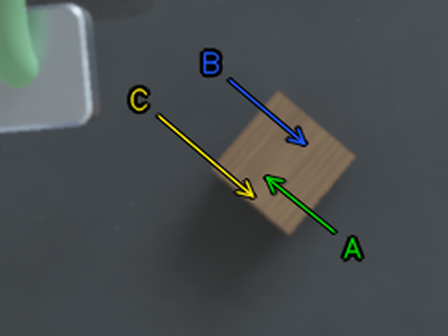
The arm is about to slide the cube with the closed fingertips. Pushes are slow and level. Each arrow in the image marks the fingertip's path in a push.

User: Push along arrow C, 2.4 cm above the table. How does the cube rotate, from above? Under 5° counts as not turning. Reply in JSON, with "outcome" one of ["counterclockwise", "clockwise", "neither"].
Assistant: {"outcome": "counterclockwise"}
